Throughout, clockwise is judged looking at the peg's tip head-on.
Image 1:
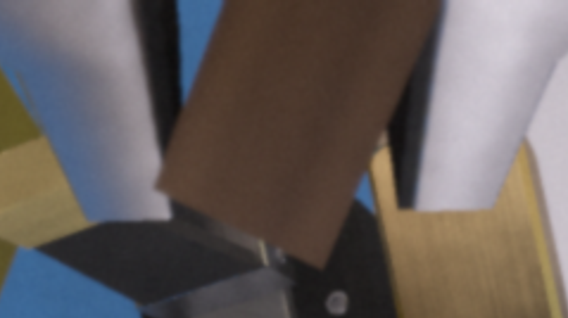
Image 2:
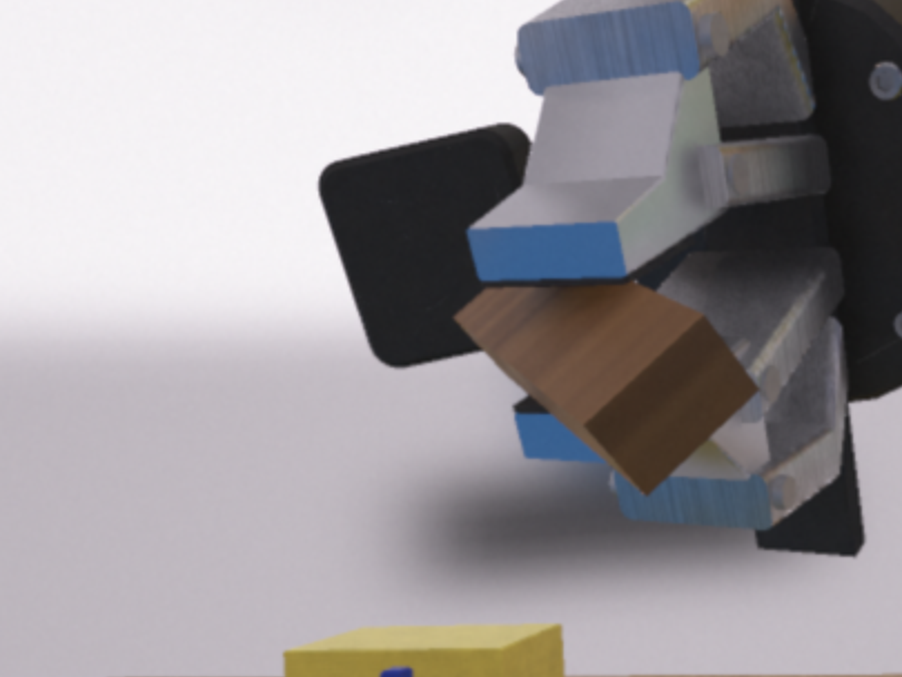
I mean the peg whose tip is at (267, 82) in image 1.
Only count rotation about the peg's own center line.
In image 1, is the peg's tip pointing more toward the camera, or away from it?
away

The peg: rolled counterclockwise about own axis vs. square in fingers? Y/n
yes

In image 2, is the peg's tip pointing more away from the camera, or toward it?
toward
